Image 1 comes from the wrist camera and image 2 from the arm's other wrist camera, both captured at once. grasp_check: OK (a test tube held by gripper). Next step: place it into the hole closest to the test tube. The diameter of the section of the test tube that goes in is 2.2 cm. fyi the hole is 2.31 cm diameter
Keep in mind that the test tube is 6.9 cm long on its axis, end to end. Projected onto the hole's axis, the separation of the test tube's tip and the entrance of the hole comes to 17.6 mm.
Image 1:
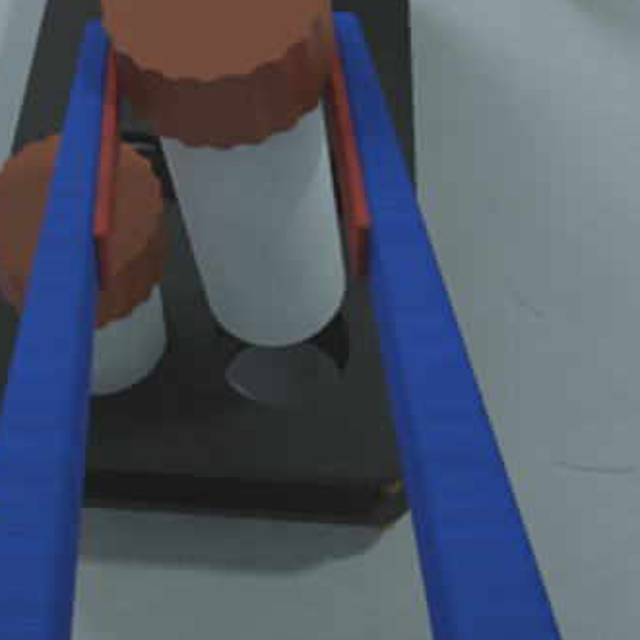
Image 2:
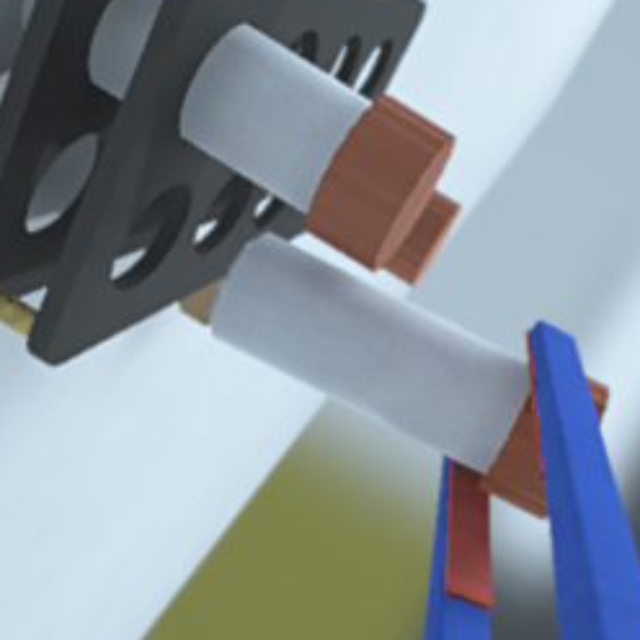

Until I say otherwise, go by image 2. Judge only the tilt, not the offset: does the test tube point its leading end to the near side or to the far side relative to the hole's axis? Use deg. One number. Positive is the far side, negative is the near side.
2.8

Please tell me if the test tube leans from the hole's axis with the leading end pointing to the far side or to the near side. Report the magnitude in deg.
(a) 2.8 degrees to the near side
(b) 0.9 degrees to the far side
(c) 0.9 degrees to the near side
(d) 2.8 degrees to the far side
d

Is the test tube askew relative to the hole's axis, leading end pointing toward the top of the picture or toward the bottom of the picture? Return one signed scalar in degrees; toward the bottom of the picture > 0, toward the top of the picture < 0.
4.6

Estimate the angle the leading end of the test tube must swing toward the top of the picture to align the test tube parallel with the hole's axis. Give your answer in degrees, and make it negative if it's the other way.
4.6
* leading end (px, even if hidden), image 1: [275, 285]
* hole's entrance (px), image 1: [282, 340]
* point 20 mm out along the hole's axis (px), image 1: [280, 279]
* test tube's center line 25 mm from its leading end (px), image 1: [257, 197]
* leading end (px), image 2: [239, 284]
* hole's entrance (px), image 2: [153, 237]
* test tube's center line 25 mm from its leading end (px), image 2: [360, 345]
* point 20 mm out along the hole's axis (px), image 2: [248, 295]
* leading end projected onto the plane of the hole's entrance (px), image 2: [156, 233]
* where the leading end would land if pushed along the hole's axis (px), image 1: [277, 338]
